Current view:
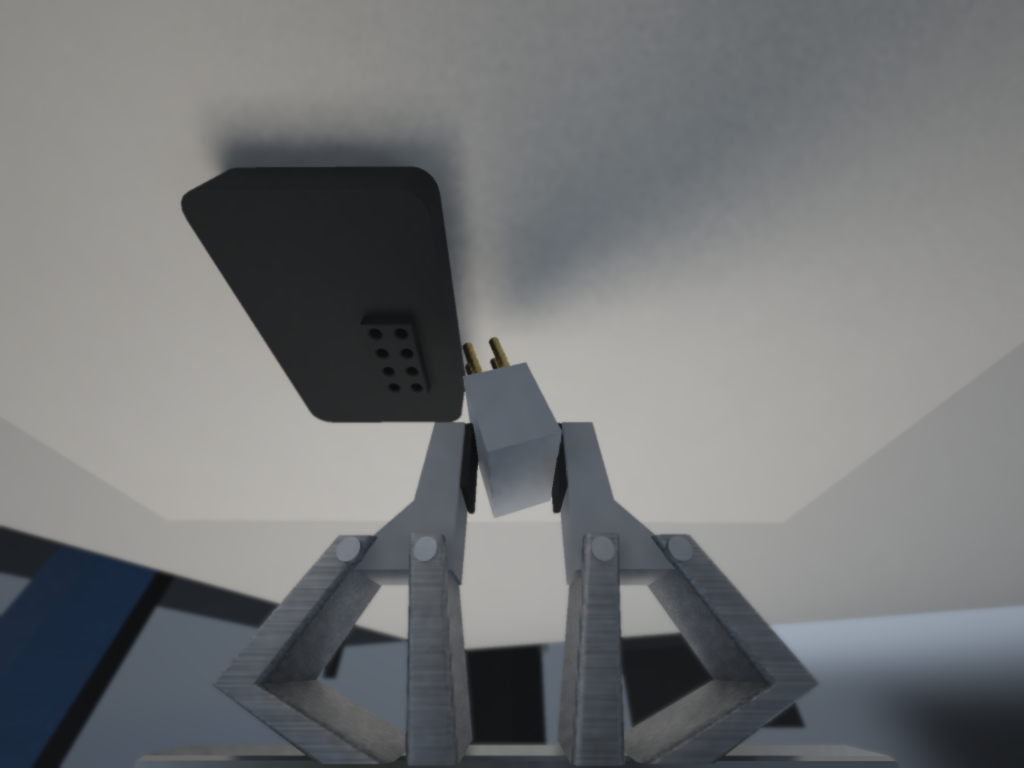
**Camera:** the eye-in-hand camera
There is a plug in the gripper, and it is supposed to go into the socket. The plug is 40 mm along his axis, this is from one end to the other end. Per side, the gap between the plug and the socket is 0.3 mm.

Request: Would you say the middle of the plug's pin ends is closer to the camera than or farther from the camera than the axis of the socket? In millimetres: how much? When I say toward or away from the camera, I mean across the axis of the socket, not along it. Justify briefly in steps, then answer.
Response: Leading end at [483, 372], socket at [397, 363]
Gap along the axis ≈ 4.9 mm
Pushed straight in, it lands at [484, 362]
Its miss has a component of 18.3 px closer to the camera
Scale that way ≈ 2.18 px/mm
Offset = 18.3 / 2.18 = 8.4 mm
Answer: closer, 8.4 mm
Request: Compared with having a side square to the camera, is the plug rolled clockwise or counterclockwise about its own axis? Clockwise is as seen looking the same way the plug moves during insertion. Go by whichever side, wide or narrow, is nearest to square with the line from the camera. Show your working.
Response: Across its leading end, its midline runs from [466, 376] to [499, 369]
Square to the camera, that would run from [467, 378] to [498, 366]
So it's rolled about 11° clockwise
Answer: clockwise
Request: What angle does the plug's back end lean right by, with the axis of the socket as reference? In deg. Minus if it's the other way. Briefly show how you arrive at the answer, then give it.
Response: Leading end at [483, 372]
30 mm back along its center line: [511, 447]
If it were straight, that would be at [476, 452]
The difference has a component of 32.9 px right
At about 3.71 px/mm, that's 32.9 / 3.71 = 8.9 mm
Its back end leans asin(8.9 / 30) = 17° that way, so its leading end points left
Answer: 17
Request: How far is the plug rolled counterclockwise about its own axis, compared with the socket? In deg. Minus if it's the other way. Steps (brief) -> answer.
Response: Across its leading end, its midline runs from [466, 376] to [499, 369]
Matched to the socket, that would run from [466, 376] to [499, 369]
So it's rolled about 0°
Answer: 0
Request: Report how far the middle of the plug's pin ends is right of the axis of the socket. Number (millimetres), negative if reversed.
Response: 27.5
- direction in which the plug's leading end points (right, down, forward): [-0.31, -0.69, 0.66]
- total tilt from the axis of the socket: 18 degrees
